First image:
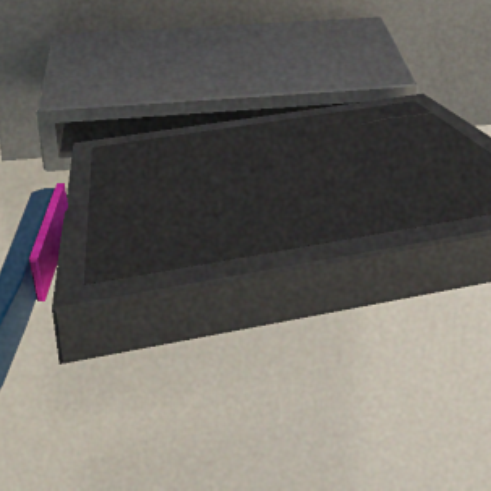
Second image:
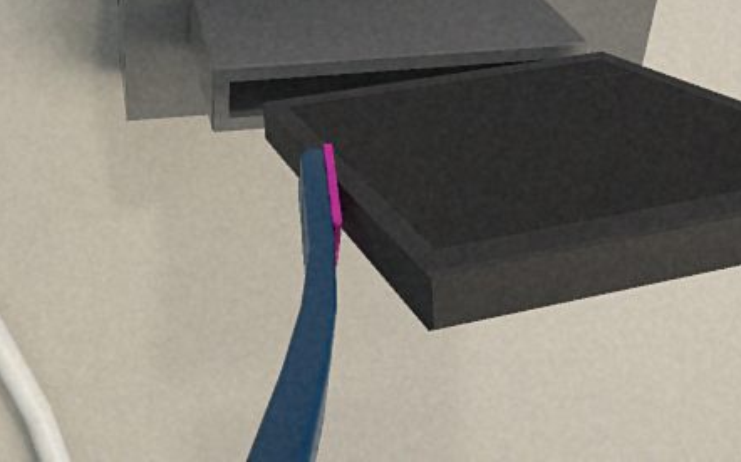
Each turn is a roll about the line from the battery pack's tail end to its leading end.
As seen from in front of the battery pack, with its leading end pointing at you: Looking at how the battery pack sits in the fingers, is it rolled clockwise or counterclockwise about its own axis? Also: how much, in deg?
Clockwise, 6°

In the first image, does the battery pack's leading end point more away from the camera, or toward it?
Away

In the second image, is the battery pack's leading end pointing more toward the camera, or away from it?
Away

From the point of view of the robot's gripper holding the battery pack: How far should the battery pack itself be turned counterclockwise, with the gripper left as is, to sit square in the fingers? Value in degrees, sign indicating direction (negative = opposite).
-6

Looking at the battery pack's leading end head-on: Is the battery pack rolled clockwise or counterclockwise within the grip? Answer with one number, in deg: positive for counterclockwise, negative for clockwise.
-6

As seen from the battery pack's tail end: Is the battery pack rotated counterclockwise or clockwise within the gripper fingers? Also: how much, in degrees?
Counterclockwise, 6°
